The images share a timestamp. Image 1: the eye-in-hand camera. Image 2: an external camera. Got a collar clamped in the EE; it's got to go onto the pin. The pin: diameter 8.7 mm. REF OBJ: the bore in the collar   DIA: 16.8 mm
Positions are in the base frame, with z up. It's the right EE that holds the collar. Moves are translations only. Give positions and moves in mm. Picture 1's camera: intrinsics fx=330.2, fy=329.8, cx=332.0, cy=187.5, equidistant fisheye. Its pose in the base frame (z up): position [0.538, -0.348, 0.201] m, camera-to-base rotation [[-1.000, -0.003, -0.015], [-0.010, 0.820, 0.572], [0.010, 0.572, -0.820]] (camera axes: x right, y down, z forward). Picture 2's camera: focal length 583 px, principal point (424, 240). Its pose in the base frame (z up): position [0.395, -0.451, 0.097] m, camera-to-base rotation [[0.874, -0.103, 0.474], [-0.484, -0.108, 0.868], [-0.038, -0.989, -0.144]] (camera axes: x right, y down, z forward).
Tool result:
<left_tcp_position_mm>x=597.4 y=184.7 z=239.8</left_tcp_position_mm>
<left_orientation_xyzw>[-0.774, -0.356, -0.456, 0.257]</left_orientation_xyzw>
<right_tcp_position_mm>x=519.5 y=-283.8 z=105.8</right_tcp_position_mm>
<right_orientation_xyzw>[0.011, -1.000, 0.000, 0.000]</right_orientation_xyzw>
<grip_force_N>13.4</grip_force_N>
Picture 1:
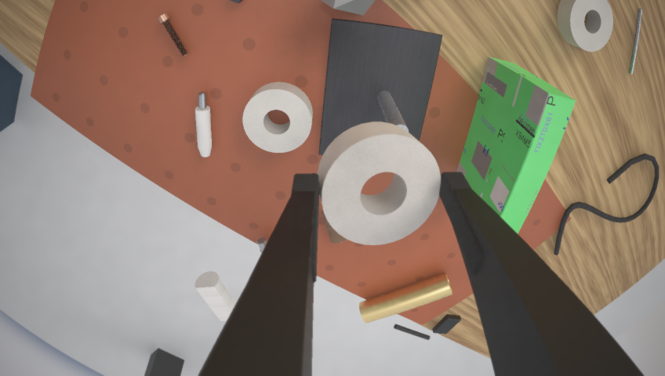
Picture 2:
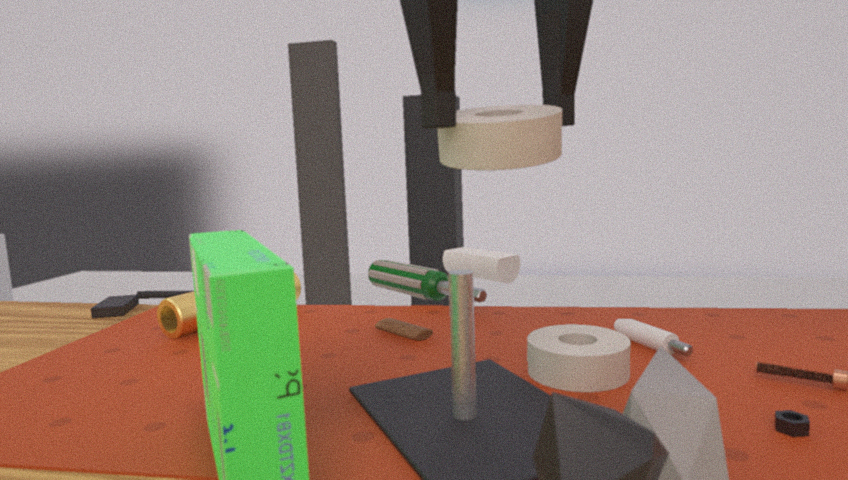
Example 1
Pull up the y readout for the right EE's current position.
-283.8 mm
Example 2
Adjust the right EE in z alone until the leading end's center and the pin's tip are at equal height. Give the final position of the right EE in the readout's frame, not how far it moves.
x=519.5 y=-283.8 z=66.3
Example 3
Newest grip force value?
13.4 N
